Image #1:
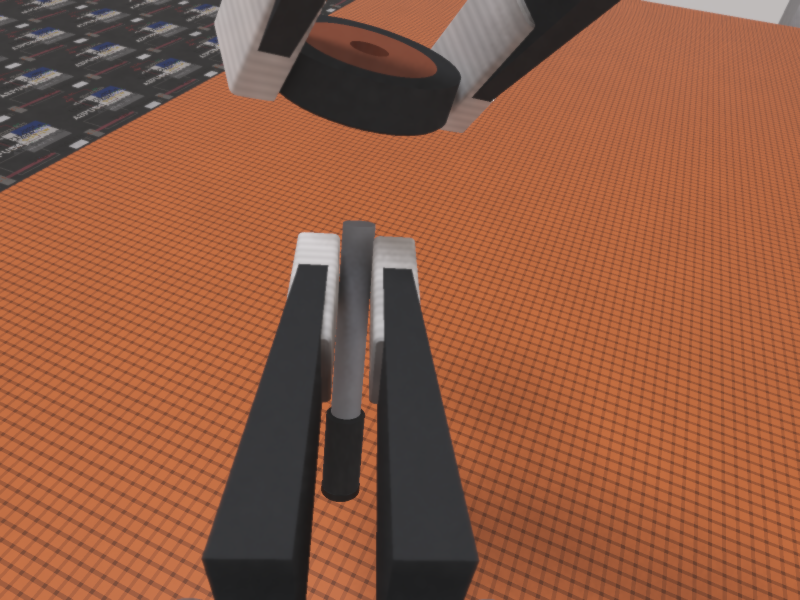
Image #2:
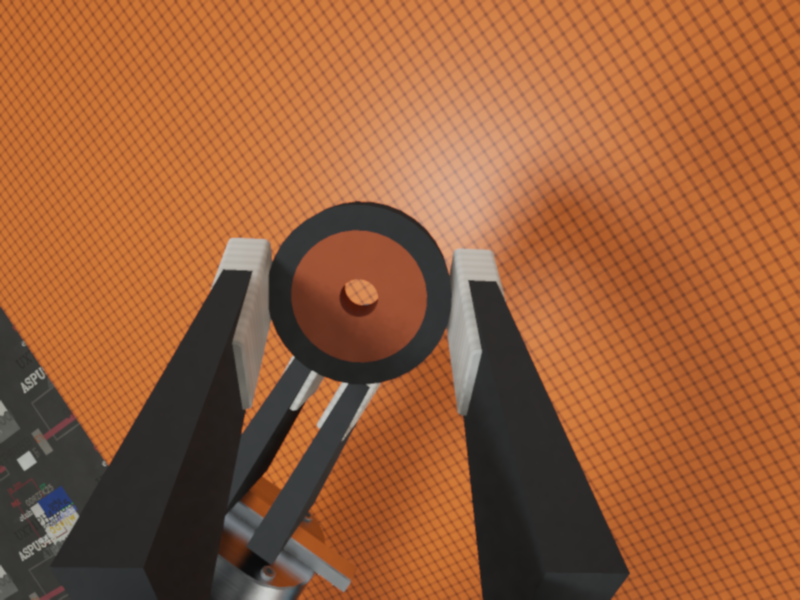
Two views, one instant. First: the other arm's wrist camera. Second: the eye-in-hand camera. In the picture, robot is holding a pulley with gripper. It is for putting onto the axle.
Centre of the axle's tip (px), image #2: (368, 316)
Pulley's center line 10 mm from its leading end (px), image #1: (368, 52)
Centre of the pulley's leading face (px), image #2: (363, 287)
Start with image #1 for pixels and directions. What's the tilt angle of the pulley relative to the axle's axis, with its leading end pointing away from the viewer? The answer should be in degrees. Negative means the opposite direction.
20
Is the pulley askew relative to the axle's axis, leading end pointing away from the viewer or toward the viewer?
Away
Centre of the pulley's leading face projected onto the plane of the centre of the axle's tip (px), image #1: (350, 219)
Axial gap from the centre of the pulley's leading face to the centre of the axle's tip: 30.5 mm
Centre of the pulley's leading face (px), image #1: (358, 94)
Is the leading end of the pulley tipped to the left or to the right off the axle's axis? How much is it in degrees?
10° left
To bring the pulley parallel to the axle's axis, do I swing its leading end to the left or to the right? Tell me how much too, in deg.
10° right
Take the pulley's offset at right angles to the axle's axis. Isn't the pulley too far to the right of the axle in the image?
No
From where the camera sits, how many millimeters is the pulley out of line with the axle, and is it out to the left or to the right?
2.3 mm, to the left
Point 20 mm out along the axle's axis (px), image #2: (364, 309)
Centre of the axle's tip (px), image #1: (359, 223)
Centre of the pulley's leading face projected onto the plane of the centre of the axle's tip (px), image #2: (368, 302)
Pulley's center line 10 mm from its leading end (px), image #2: (359, 297)
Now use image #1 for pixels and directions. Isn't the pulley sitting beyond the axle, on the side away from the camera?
Yes
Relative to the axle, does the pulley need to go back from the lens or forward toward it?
Forward toward the lens, 3.9 mm.
